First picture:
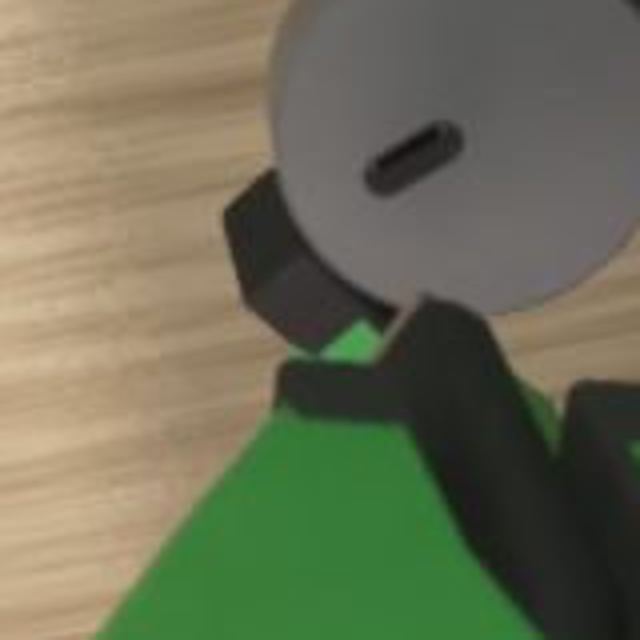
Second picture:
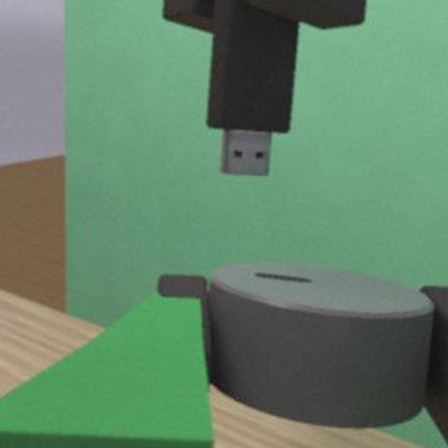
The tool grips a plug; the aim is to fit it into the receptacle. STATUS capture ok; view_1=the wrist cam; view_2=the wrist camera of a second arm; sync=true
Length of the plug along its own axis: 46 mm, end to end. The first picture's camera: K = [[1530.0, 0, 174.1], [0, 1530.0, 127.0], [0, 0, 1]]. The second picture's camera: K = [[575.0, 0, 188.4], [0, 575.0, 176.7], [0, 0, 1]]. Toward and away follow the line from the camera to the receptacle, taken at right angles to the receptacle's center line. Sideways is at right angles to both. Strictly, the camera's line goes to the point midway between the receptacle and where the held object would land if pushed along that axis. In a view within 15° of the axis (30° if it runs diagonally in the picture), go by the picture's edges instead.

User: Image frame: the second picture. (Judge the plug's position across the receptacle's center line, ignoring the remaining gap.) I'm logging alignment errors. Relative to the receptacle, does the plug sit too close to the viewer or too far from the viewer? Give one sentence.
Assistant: It sits too close to the viewer.
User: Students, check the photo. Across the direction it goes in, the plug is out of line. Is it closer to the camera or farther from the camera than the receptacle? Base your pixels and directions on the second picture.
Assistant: Closer
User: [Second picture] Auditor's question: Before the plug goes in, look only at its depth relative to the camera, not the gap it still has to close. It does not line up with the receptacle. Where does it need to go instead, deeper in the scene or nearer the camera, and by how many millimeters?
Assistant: Deeper in the scene, 6 mm
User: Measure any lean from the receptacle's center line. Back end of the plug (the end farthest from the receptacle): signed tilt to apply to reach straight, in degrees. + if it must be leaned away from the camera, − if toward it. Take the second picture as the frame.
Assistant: 4°
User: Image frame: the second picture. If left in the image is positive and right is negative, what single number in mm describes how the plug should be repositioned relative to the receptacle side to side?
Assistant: -8 mm
